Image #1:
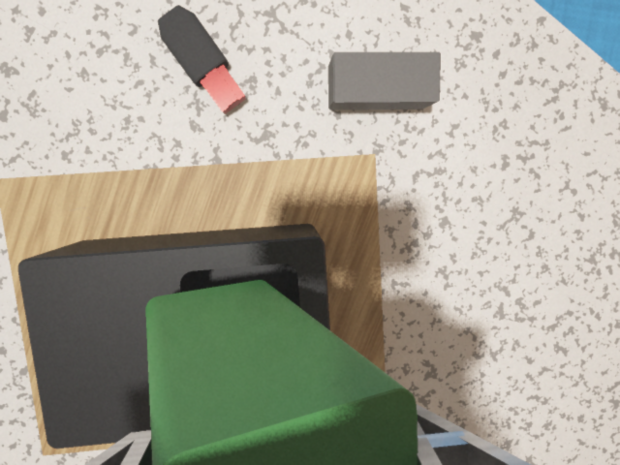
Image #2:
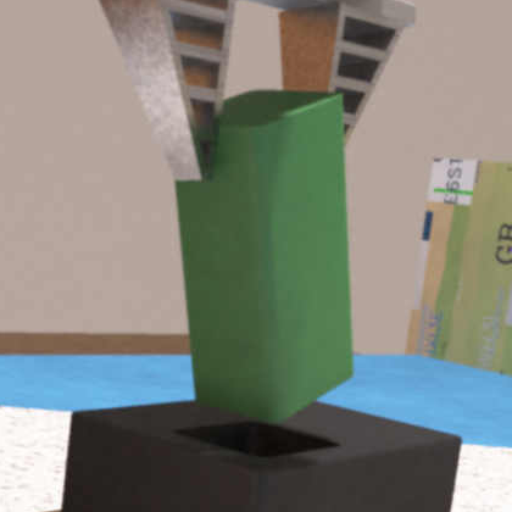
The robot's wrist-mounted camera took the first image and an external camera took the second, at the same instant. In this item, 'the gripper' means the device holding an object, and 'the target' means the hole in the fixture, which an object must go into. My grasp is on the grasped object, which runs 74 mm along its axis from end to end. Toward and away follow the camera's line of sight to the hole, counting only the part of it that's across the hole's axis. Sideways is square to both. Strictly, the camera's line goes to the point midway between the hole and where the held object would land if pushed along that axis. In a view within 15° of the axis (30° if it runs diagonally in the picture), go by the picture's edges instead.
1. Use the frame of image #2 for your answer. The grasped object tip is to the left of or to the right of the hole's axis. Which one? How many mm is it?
2.7 mm right
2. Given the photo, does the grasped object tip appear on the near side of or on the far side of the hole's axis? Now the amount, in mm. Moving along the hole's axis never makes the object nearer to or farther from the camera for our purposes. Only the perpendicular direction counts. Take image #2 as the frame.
6.8 mm to the far side
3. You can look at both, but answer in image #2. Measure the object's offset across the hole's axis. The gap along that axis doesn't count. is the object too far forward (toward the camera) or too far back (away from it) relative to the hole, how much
too far back, 6.8 mm
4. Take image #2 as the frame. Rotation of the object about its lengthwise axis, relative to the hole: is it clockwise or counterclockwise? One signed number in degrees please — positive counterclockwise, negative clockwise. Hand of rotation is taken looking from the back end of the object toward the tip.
0.0
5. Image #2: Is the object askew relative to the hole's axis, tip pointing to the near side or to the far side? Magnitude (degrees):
15.3° to the far side
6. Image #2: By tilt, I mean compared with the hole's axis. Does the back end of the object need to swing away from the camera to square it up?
Yes
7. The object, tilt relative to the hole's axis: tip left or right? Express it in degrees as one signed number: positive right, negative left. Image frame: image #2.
10.2
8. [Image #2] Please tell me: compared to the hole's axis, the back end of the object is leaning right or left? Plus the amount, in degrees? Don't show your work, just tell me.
10.2° left
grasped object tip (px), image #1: (214, 333)
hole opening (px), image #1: (242, 312)
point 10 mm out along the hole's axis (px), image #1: (239, 322)
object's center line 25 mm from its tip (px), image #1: (231, 367)
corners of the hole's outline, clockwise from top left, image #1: (178, 272), (296, 262), (303, 350), (188, 360)
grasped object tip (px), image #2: (274, 387)
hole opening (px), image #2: (257, 438)
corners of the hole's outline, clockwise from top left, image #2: (165, 430), (254, 420), (347, 445), (261, 458)
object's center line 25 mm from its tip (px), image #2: (268, 298)
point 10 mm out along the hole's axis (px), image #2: (262, 400)
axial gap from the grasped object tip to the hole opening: 12.8 mm
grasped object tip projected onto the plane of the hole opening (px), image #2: (268, 434)
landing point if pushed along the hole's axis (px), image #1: (221, 318)
